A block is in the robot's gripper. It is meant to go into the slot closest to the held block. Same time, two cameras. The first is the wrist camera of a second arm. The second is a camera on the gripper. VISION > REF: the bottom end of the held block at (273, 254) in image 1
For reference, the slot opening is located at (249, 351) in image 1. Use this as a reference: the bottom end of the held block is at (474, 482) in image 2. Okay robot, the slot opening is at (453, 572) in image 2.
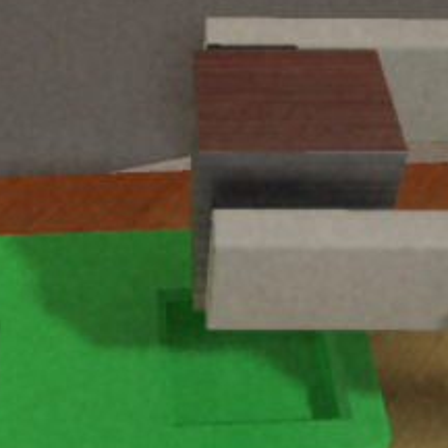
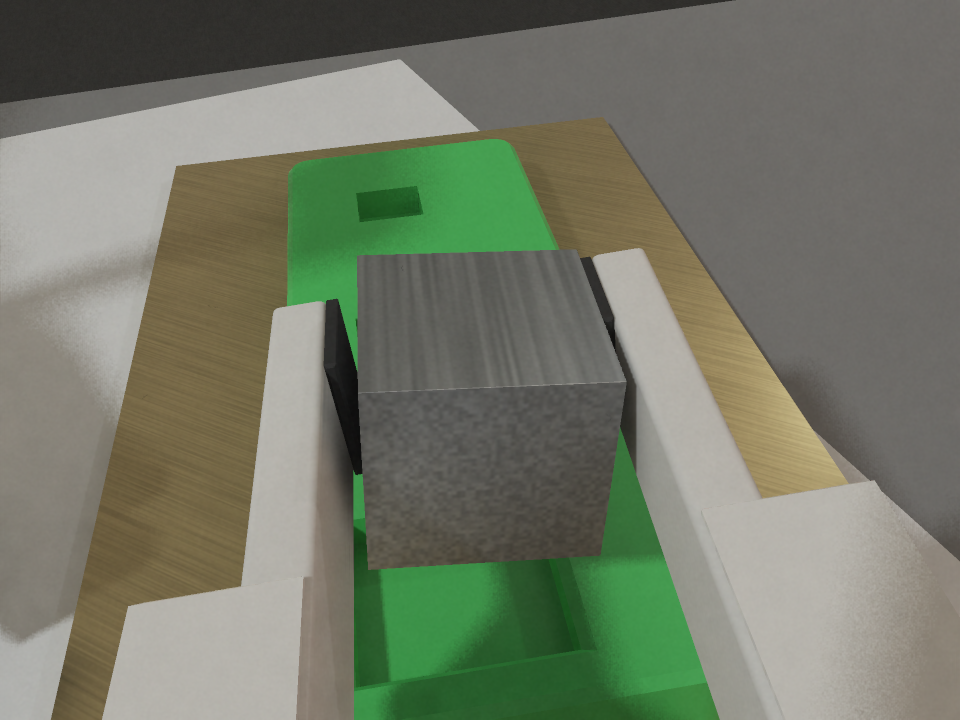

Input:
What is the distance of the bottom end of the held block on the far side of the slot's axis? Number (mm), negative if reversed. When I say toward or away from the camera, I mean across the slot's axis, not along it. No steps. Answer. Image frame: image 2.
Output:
-2.5
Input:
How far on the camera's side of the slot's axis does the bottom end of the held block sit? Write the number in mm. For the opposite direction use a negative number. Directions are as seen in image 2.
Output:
2.5
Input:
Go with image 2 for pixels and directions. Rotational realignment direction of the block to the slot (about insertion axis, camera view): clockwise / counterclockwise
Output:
counterclockwise
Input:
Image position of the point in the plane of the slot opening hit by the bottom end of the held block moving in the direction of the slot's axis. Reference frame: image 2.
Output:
(481, 581)
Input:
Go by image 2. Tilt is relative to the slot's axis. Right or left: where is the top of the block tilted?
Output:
right
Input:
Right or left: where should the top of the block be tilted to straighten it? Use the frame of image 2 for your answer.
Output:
left
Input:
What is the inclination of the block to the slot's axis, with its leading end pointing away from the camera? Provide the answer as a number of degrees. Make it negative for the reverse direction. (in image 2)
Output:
0
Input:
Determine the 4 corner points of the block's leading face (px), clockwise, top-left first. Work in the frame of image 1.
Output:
(189, 205), (344, 204), (366, 309), (193, 310)
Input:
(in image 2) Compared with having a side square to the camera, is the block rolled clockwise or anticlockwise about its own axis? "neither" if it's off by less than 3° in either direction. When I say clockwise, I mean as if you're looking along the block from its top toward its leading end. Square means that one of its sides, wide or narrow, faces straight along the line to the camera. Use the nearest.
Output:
Anticlockwise
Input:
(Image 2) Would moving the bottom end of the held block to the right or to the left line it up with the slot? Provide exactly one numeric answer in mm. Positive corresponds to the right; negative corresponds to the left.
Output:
-4.5
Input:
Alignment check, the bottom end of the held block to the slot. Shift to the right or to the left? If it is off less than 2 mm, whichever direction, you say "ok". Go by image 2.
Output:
Left
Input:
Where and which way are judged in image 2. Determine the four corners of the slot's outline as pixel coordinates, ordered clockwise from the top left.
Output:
(344, 513), (535, 484), (581, 641), (354, 679)
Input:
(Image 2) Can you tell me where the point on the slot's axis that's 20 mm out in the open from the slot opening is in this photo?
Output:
(444, 487)
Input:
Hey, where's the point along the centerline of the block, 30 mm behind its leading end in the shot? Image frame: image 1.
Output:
(292, 102)
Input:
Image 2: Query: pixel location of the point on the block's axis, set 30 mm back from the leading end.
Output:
(479, 317)
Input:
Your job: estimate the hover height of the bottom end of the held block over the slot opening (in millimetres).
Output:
23.0 mm
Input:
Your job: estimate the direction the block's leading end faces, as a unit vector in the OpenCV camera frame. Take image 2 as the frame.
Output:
[-0.03, 0.81, 0.59]
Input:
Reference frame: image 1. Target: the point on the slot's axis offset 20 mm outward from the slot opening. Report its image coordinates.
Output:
(259, 282)
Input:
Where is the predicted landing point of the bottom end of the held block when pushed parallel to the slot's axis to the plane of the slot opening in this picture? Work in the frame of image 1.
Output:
(260, 336)
